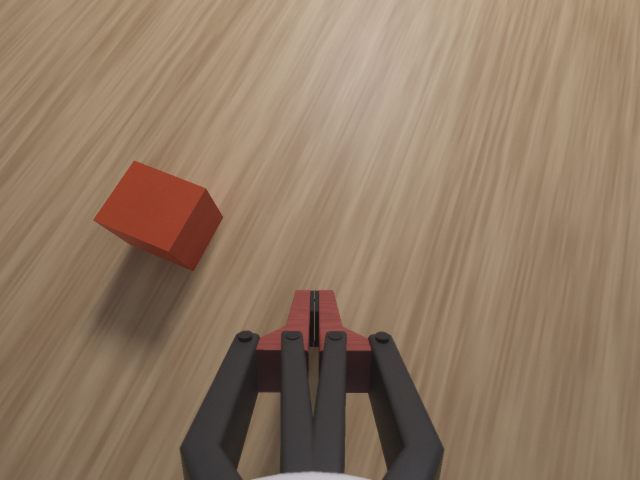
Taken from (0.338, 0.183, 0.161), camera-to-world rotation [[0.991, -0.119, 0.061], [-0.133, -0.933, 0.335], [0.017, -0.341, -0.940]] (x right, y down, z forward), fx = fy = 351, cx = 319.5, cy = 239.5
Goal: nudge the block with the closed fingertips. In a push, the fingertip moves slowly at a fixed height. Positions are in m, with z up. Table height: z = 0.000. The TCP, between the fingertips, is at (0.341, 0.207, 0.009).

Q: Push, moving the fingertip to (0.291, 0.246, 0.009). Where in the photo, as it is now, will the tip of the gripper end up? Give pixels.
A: (193, 236)

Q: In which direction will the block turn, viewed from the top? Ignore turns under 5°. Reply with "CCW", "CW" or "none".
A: none
